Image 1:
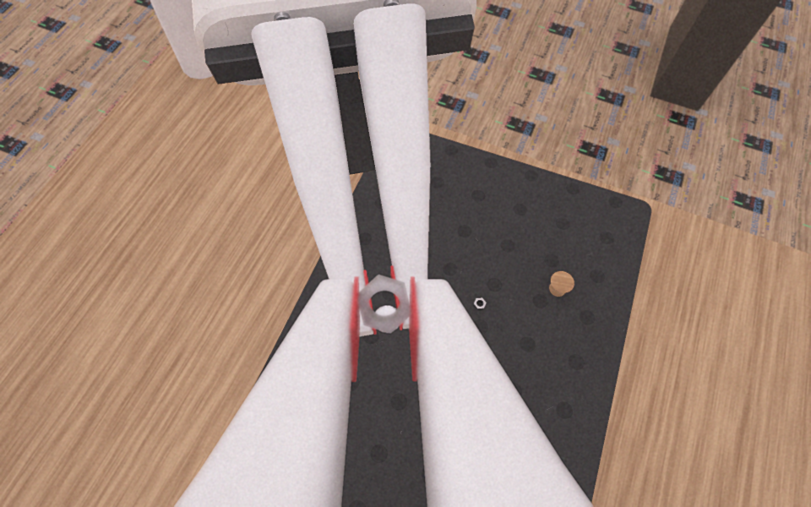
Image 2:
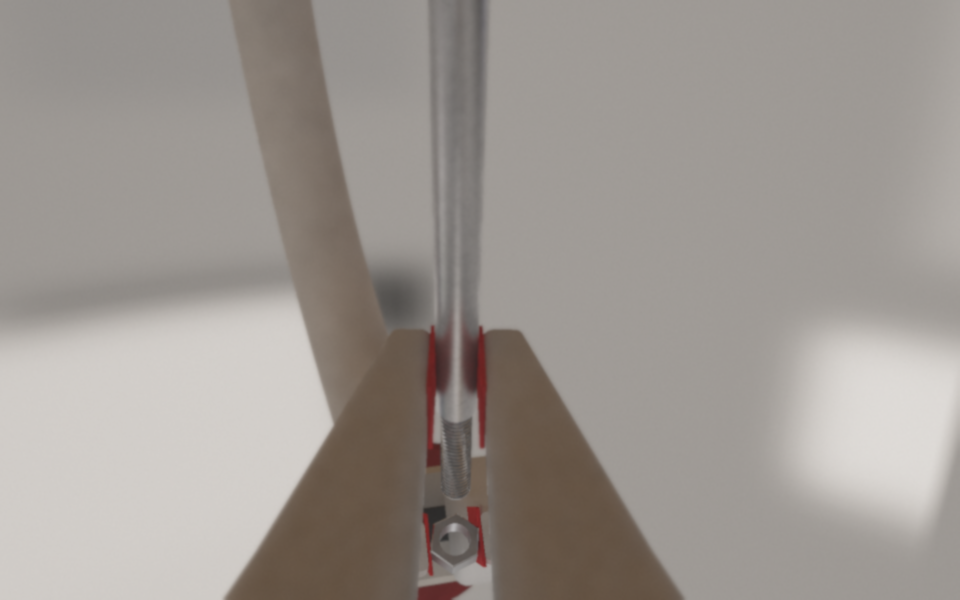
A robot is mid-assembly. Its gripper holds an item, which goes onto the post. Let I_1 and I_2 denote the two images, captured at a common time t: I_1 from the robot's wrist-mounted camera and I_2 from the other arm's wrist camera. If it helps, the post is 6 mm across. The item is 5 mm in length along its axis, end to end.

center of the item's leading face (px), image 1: [384, 300]
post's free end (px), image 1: [387, 319]
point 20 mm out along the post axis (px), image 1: [388, 319]
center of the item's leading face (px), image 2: [455, 539]
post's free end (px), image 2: [455, 488]
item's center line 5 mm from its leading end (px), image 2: [454, 546]
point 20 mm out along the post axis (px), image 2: [455, 544]
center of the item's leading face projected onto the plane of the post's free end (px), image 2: [455, 505]
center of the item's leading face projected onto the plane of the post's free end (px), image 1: [384, 302]
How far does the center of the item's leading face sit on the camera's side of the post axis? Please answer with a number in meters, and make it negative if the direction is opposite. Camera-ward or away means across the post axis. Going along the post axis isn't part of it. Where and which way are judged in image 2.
+0.004
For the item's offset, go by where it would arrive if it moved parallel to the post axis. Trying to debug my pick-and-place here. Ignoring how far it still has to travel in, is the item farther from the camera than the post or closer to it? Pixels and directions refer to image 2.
Closer
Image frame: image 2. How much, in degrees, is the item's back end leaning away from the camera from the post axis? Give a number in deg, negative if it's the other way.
+15
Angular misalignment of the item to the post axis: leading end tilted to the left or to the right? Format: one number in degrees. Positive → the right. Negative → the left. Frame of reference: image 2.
+2
